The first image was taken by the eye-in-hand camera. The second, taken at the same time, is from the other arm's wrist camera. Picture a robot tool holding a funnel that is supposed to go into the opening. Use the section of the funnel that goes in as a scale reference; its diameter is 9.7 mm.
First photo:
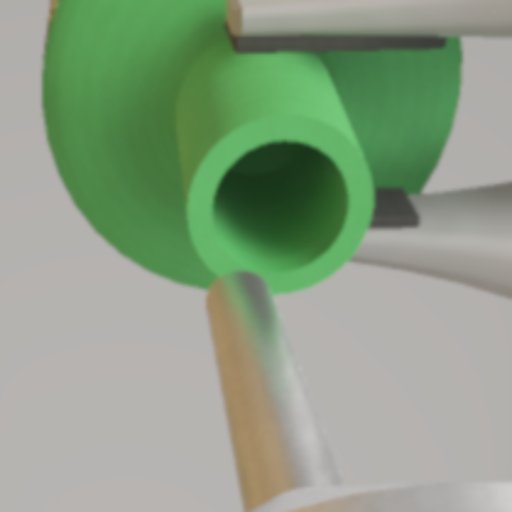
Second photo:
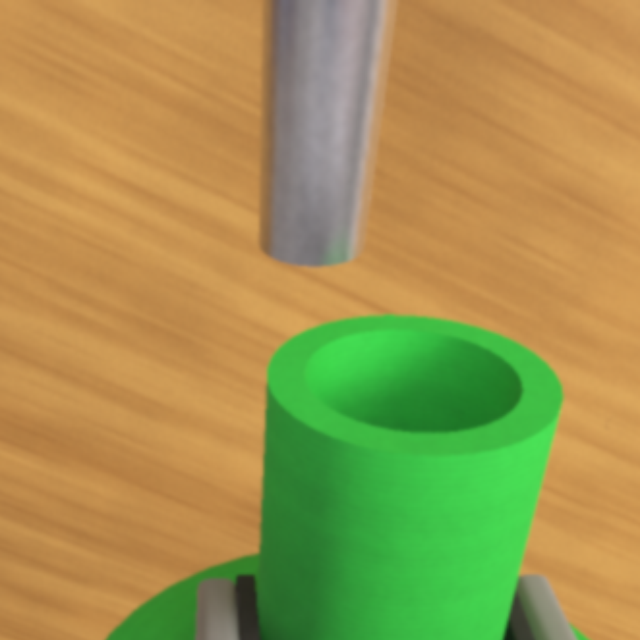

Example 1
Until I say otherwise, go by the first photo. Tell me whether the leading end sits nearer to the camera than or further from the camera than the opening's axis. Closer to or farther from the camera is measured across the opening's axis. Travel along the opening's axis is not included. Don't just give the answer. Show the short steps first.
The first photo: leading end at (238, 301), opening at (280, 208)
The second photo: leading end at (311, 243), opening at (412, 377)
Let g be the gap along the axis, d the offset away from the first photo's camera, and s the offset to the right in the first photo
s ≈ -6.9 mm
In the first photo it looks 8.5 mm out along the axis: 0.4 g + 0.92 d + 0.05 s = 8.5
In the second photo it looks 8.9 mm out along the axis: 0.89 g - 0.23 d - 0.41 s = 8.9
Solving: g = 8.4 mm, d = 6.0 mm
Answer: Further

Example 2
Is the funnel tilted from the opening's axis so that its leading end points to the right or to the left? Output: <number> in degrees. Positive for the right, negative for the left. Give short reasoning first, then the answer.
Leading end at (238, 301)
30 mm back along its center line: (277, 440)
If it were straight, that would be at (263, 441)
The difference has a component of 14.0 px to the right
At about 10.38 px/mm, that's 14.0 / 10.38 = 1.3 mm
Its tail end leans asin(1.3 / 30) = 2° that way, so its leading end points to the left
Answer: -2
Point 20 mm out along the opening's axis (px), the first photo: (300, 284)
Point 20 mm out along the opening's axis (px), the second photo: (453, 90)
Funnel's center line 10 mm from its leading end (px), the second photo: (321, 100)
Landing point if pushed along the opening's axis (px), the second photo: (304, 347)
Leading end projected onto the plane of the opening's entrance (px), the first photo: (233, 270)
